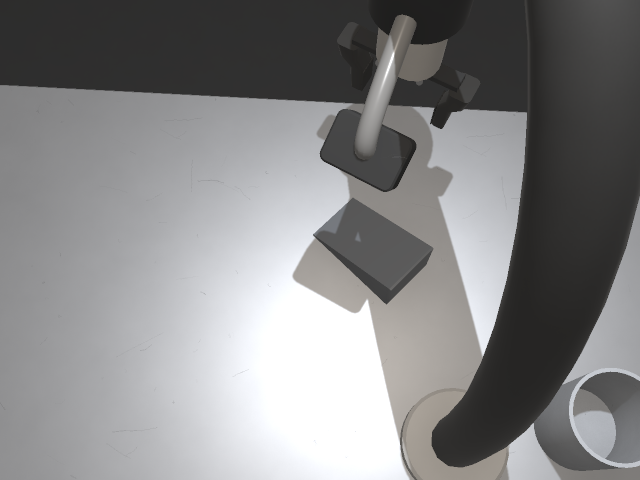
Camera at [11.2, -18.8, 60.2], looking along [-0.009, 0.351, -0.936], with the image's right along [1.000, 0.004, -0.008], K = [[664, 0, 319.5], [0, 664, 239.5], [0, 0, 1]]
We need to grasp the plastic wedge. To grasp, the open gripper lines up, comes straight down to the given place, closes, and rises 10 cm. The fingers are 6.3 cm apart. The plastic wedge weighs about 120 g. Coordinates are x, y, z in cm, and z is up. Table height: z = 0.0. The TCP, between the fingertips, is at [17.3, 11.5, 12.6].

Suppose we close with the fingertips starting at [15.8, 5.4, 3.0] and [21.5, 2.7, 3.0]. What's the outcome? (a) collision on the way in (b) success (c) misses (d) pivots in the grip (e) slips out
e
